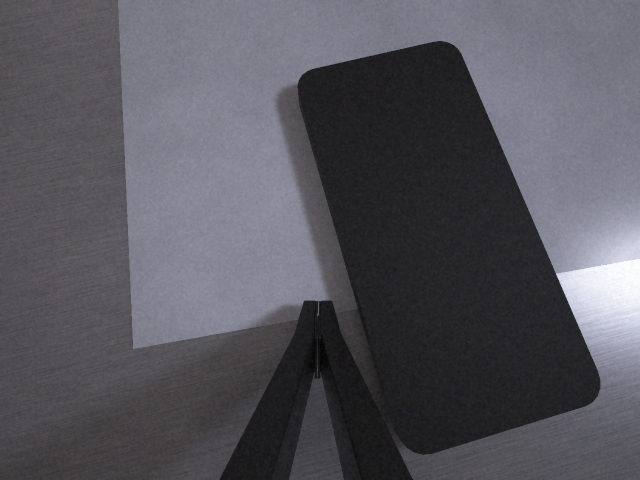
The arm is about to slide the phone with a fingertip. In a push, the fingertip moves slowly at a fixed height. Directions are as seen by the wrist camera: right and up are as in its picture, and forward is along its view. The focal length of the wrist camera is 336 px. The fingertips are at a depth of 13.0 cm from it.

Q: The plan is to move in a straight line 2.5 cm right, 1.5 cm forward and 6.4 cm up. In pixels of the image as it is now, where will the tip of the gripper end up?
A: (375, 162)

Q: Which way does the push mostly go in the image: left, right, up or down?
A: up

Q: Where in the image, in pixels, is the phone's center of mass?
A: (429, 221)

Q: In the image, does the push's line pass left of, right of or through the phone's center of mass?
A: Left of it

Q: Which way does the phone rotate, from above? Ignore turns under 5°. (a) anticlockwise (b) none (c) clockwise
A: c
